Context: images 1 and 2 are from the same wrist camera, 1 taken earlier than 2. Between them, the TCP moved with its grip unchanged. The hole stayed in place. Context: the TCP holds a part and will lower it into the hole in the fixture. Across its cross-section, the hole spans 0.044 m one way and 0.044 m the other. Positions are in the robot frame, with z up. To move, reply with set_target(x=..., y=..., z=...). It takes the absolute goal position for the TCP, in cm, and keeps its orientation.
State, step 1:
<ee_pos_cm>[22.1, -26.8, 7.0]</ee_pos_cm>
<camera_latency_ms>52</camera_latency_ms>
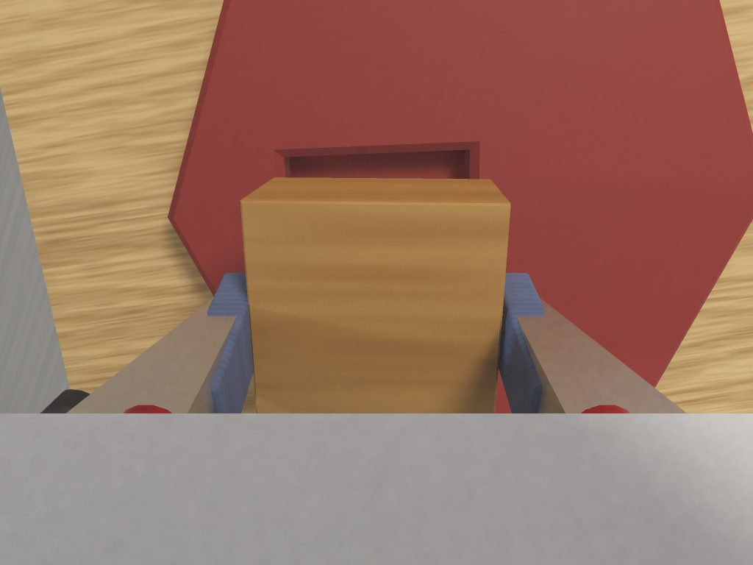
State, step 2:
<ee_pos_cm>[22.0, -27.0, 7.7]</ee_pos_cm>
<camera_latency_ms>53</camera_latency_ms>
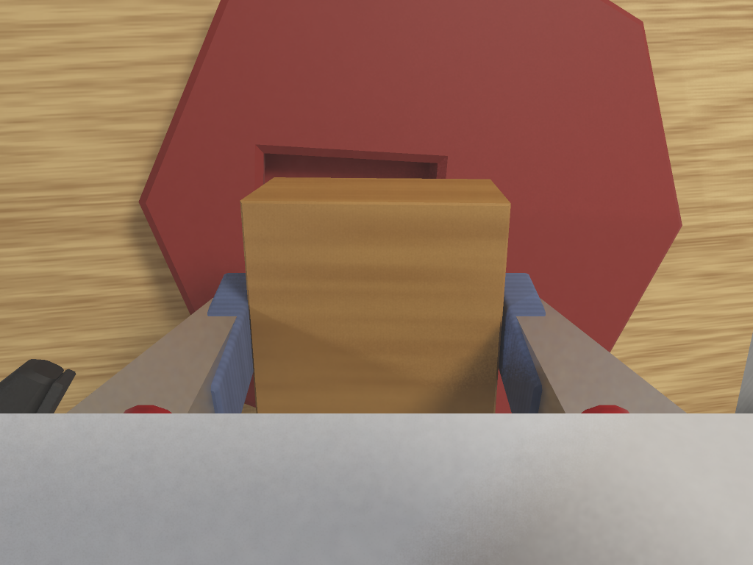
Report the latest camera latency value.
53 ms
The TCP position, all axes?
[22.0, -27.0, 7.7]
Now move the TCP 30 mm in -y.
set_target(x=22.0, y=-30.0, z=7.7)
